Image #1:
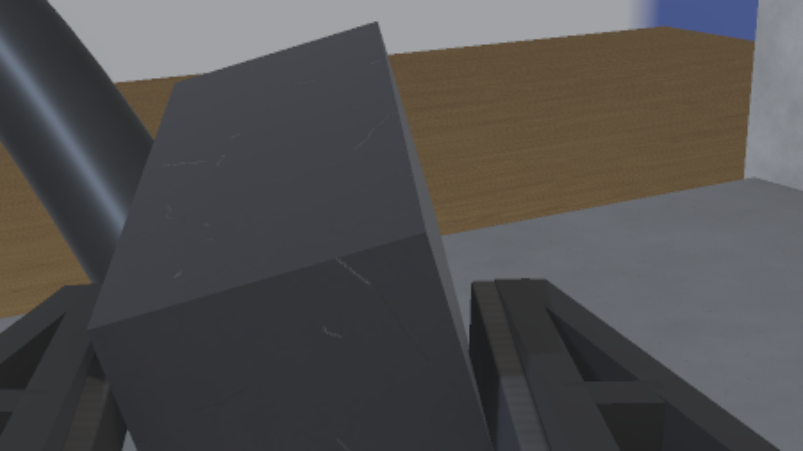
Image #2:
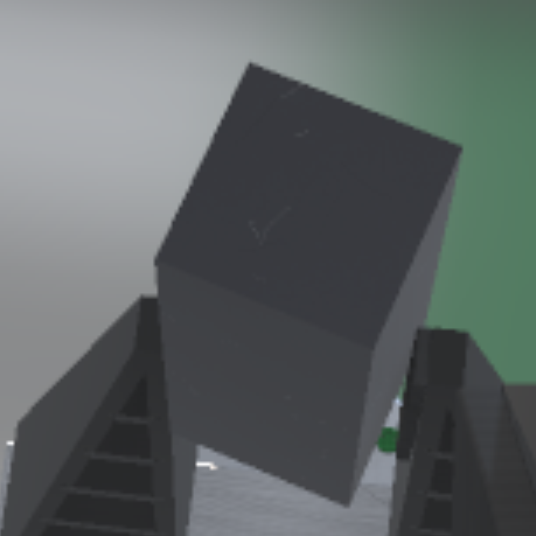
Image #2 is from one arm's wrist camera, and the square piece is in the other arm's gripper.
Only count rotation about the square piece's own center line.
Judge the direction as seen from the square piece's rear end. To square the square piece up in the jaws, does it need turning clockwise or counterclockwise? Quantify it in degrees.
Clockwise, 17°
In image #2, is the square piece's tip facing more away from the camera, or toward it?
Toward
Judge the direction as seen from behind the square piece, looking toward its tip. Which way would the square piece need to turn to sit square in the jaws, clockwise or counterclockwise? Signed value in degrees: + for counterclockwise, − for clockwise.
-17
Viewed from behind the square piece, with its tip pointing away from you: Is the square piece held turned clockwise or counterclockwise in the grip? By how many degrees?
Counterclockwise, 17°
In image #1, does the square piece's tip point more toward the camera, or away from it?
Away
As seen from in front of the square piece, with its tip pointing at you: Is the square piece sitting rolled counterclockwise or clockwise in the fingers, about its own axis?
Clockwise
